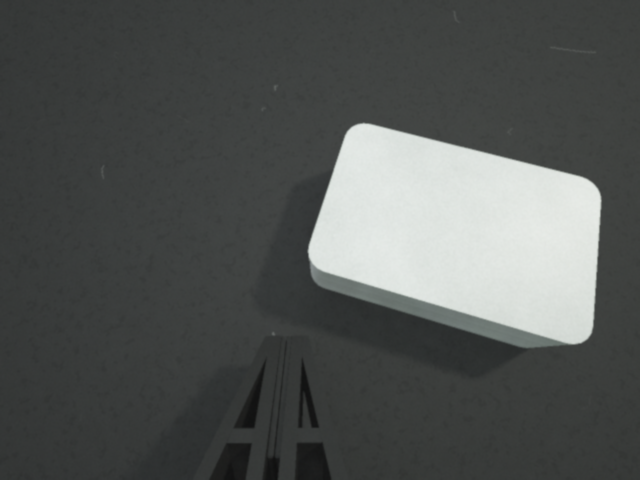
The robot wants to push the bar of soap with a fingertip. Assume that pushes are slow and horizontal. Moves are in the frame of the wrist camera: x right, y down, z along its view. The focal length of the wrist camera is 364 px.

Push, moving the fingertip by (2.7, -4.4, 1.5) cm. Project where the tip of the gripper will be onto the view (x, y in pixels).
(372, 205)

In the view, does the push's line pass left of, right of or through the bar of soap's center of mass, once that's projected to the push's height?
Left of it

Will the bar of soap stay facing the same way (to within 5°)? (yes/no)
no

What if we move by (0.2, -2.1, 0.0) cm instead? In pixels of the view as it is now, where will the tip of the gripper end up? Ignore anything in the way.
(296, 280)
